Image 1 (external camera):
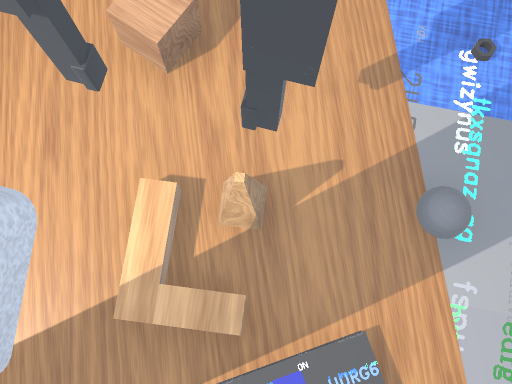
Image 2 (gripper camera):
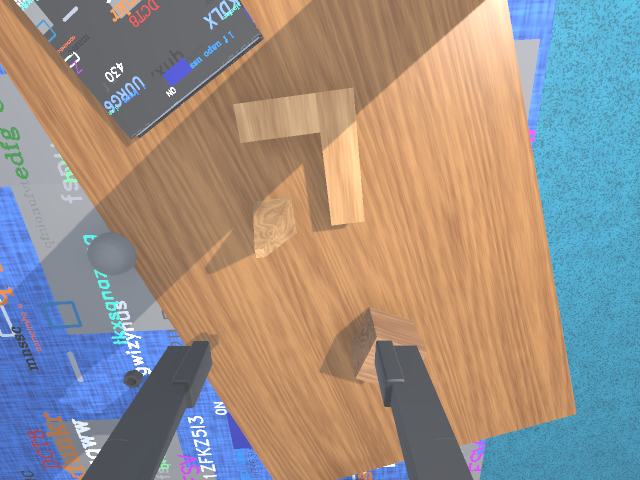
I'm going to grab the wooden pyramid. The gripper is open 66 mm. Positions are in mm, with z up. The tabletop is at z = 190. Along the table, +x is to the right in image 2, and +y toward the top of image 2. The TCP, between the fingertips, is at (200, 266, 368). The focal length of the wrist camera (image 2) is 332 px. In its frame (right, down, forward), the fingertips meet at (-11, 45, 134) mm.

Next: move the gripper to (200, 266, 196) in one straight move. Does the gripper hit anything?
Yes.

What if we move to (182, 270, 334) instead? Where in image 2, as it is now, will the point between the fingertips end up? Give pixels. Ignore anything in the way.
(261, 300)

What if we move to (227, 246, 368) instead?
(358, 391)

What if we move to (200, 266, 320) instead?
(299, 292)

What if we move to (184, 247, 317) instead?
(272, 319)
